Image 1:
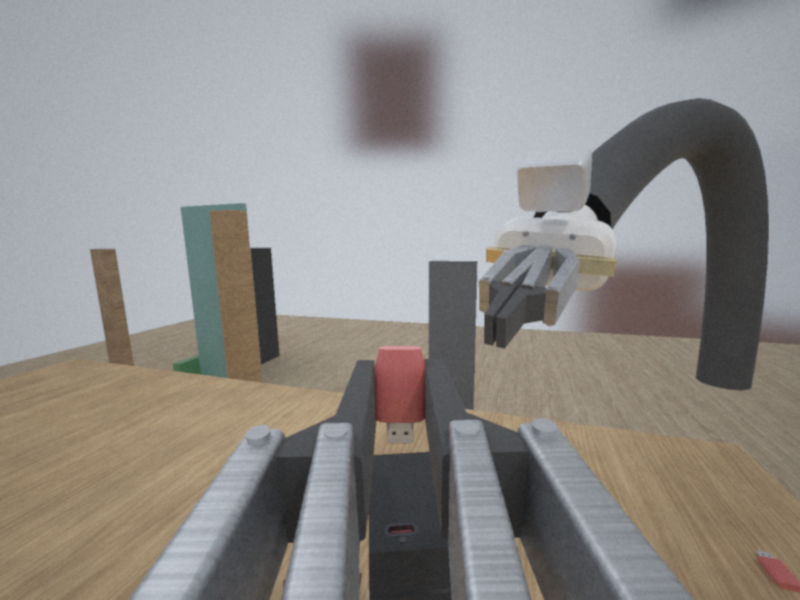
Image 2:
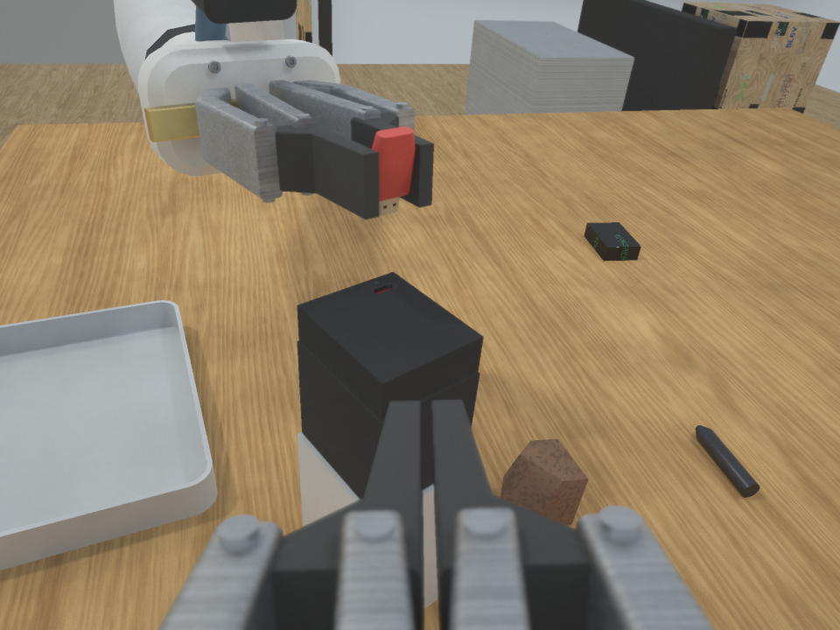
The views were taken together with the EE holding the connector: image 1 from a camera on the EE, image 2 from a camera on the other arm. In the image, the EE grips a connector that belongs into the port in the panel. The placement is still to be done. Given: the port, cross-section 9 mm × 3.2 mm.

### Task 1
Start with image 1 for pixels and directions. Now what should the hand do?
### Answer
Swing the connector's tail end 6.8 degrees to the near side, pivoting on its lower end. Turn it 4.4 degrees counterclockwise, as seen from its tail end. Then push it straight in.
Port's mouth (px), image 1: (401, 529)
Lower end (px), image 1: (400, 442)
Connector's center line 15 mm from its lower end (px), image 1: (400, 393)
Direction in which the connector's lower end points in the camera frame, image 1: [0.00, 1.00, 0.07]
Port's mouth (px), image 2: (383, 289)
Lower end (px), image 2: (386, 212)
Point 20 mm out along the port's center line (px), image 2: (385, 239)
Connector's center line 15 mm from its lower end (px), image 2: (391, 172)
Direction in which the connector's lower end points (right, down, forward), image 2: [-0.12, 0.75, 0.65]
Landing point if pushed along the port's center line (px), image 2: (383, 289)
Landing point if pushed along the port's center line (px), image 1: (401, 529)
